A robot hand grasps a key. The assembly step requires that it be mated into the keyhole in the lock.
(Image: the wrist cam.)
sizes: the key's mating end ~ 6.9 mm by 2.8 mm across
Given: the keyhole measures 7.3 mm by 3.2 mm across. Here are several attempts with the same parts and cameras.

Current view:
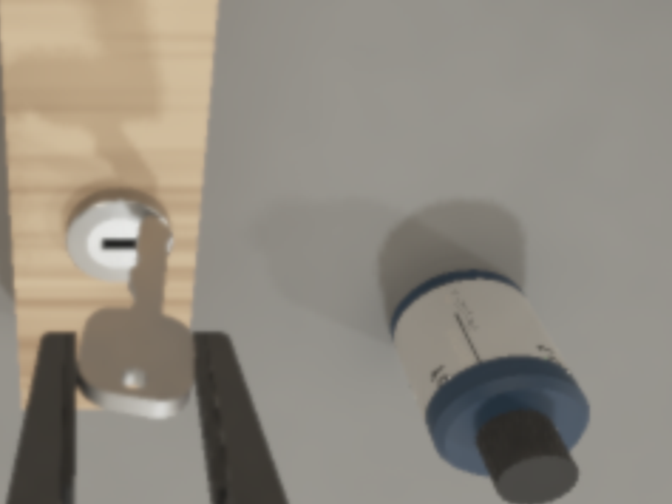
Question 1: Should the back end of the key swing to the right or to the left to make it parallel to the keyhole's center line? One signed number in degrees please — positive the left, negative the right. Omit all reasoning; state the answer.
-8
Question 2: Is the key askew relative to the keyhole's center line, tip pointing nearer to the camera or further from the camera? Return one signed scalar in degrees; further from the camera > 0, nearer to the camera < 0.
1
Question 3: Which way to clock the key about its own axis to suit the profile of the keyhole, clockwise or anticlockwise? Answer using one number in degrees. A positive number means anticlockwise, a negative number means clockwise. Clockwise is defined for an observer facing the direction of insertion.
5
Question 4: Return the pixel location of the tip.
(153, 221)

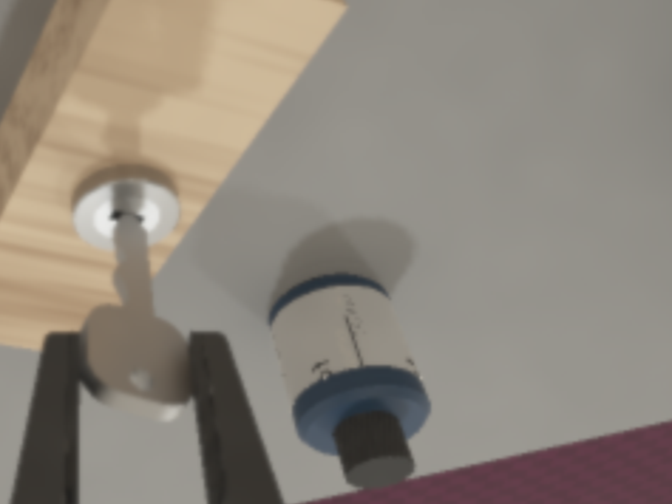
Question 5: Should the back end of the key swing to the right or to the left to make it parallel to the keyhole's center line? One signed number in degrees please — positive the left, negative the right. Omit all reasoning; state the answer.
-3
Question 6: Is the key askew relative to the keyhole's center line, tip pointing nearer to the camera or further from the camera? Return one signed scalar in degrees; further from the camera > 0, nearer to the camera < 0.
11
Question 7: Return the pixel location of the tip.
(127, 219)

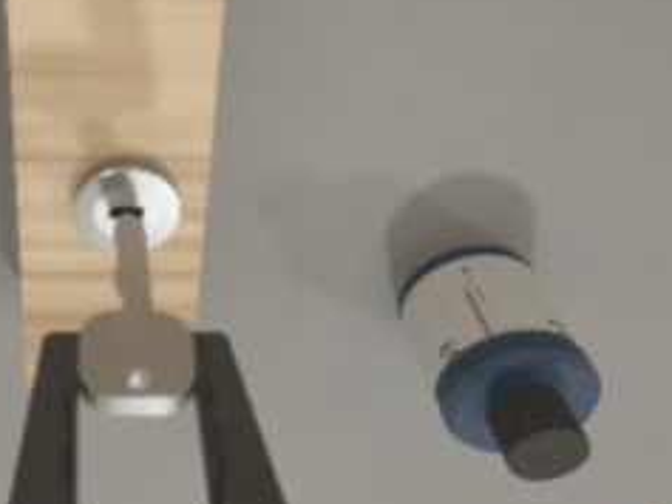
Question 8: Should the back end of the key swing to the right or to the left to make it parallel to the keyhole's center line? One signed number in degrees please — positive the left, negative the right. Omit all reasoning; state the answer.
0
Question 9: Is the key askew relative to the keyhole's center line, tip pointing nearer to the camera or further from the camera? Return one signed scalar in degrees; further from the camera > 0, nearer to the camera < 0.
0
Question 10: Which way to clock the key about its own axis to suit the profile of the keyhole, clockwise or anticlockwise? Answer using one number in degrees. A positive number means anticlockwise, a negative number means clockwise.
0
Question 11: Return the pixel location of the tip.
(127, 219)

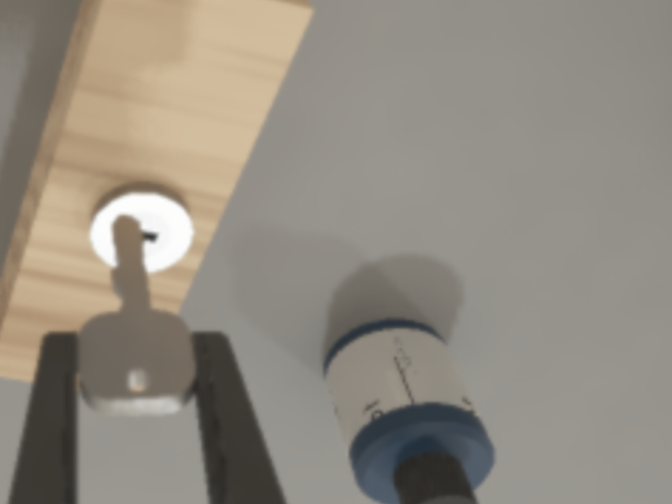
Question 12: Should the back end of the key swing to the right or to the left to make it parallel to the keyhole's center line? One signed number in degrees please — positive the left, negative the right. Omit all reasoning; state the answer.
1
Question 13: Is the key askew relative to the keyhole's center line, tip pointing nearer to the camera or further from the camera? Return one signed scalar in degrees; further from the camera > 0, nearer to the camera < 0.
-1
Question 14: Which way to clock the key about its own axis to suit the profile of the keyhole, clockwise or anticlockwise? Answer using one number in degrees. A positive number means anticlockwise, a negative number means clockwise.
-18
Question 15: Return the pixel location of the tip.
(123, 217)

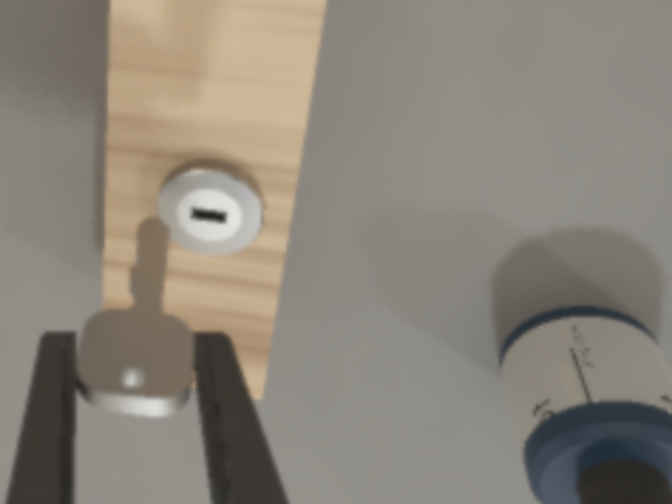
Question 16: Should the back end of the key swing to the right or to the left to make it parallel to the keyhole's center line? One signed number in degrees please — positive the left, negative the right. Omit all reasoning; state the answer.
4
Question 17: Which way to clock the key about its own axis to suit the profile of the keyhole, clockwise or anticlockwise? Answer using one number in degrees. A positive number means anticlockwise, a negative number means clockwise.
0
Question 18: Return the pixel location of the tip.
(153, 222)

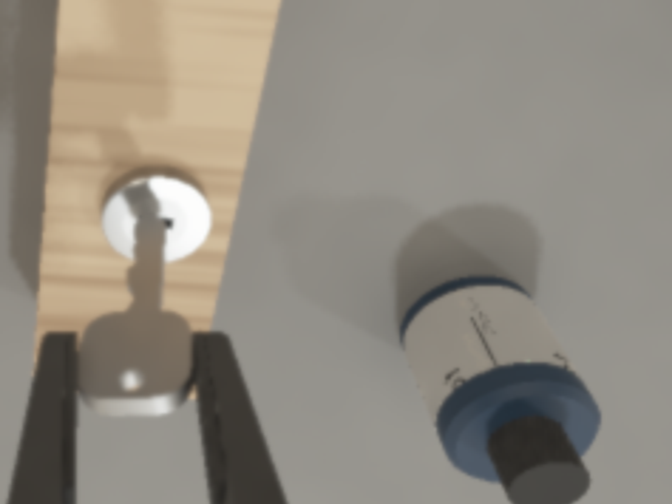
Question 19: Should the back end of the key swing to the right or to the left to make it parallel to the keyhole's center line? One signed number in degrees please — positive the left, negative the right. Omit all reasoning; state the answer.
-7
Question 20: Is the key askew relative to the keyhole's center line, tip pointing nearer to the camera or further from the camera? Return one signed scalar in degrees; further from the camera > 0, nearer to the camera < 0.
0
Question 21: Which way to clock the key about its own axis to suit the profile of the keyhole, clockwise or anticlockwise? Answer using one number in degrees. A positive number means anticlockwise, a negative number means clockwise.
-15
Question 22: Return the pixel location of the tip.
(149, 218)

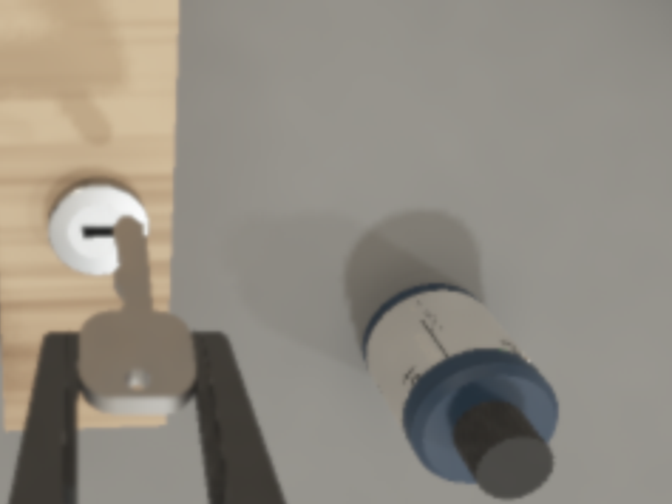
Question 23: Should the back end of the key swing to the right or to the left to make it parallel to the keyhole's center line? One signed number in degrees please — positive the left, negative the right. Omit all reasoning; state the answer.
-4
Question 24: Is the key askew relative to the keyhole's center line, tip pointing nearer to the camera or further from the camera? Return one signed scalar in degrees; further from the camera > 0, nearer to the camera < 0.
-11
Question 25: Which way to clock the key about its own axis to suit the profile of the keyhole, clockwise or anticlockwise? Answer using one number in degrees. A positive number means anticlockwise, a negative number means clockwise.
0
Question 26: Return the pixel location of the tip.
(127, 219)

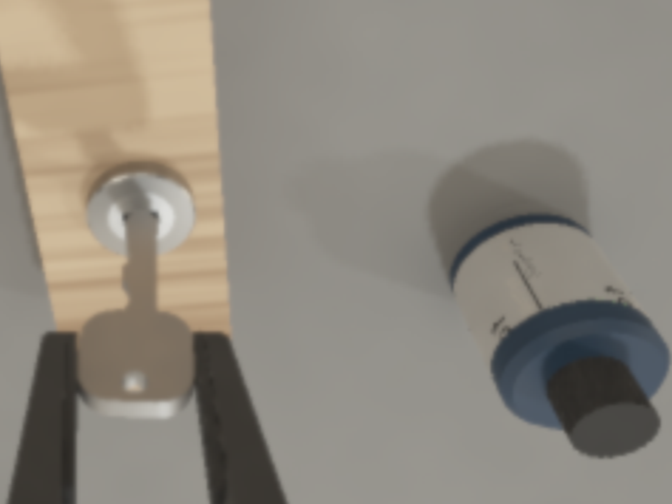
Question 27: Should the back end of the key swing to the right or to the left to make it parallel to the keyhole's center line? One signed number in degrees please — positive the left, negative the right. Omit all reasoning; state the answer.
-3
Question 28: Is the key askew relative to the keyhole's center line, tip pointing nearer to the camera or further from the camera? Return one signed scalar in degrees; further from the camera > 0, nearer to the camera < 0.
-2
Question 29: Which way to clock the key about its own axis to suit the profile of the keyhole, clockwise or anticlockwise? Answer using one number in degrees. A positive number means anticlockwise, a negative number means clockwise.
6
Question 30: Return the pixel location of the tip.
(140, 214)
